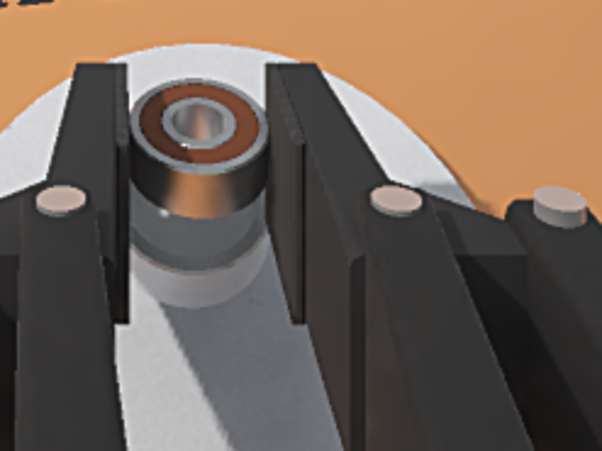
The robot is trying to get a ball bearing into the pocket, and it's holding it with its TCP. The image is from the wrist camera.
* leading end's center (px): (197, 165)
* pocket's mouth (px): (190, 186)
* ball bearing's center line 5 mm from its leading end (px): (198, 131)
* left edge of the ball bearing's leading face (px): (128, 158)
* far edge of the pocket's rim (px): (194, 121)
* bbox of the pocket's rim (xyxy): [120, 121, 260, 257]
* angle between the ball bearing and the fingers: 76 degrees
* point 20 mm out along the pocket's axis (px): (196, 97)
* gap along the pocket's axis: 8.6 mm
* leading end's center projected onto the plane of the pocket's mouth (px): (194, 201)
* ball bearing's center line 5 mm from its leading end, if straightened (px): (199, 143)
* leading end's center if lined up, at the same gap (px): (192, 150)

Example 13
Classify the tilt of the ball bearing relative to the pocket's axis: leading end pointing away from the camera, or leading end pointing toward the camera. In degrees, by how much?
20 degrees toward

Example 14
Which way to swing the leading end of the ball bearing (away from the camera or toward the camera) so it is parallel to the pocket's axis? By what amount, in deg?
20 degrees away

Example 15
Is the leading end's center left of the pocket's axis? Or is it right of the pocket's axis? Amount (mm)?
0.8 mm right

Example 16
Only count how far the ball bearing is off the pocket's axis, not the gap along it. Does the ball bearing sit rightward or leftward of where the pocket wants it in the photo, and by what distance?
Rightward, 0.8 mm

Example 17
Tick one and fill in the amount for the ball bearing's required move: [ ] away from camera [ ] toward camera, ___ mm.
Away from camera, 2.0 mm

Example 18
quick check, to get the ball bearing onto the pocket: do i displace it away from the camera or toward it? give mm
away from the camera, 2.0 mm
